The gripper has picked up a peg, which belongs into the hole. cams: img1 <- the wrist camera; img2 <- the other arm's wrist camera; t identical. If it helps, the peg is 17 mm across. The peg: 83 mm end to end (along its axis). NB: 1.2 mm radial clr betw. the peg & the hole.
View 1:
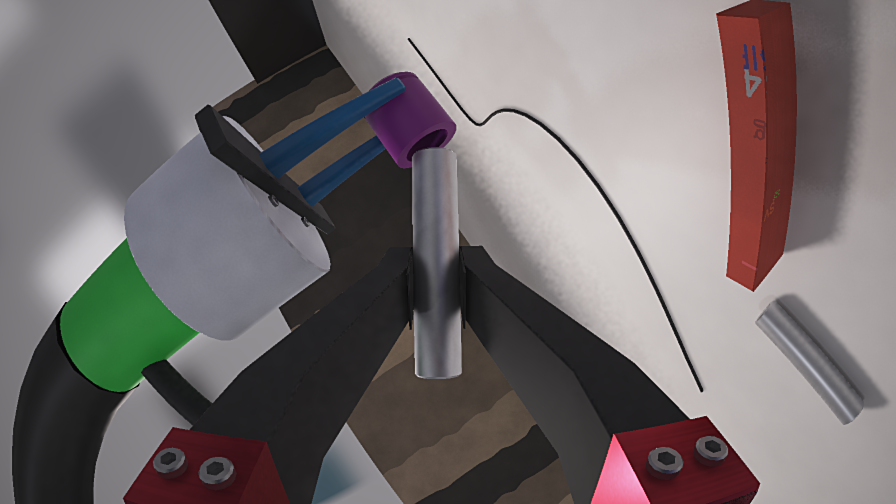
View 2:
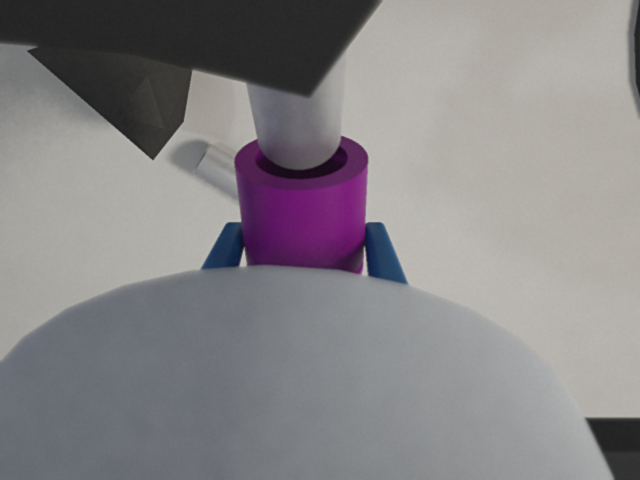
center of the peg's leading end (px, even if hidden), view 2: (299, 134)
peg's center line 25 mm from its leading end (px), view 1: (435, 217)

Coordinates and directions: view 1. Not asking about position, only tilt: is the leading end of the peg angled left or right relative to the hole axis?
right

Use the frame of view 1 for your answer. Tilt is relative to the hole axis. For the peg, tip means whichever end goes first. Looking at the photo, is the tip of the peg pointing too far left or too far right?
It's pointing too far right.
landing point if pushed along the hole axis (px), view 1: (427, 145)
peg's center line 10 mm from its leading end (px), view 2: (297, 104)
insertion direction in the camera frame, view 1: [-0.57, -0.81, 0.13]
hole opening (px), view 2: (301, 157)

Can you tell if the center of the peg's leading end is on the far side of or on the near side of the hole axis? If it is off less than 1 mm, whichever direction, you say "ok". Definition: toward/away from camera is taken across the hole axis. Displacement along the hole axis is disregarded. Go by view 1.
ok

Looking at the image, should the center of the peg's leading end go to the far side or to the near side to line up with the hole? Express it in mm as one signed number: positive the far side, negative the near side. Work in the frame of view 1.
0.3
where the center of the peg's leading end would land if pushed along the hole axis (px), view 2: (299, 156)
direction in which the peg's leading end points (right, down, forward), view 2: [-0.02, 0.37, 0.93]
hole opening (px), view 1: (427, 145)
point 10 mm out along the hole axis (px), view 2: (300, 111)
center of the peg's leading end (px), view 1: (434, 154)
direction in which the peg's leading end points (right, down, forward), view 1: [-0.02, -0.99, 0.13]

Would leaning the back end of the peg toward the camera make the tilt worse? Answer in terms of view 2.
Yes
